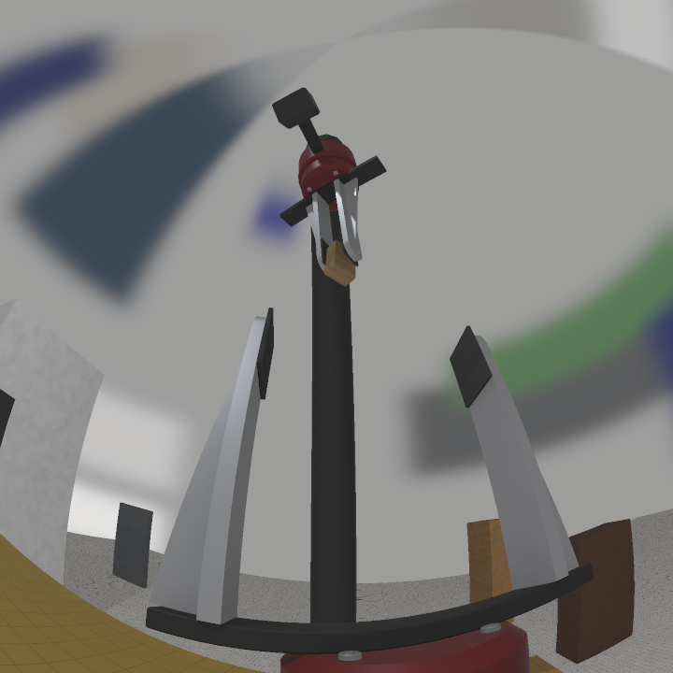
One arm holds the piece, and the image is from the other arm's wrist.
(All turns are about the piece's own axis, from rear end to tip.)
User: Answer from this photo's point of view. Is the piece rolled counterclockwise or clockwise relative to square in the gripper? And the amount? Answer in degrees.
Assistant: Counterclockwise, 18°

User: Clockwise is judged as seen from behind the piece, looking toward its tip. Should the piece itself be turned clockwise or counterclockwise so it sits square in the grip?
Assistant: Counterclockwise
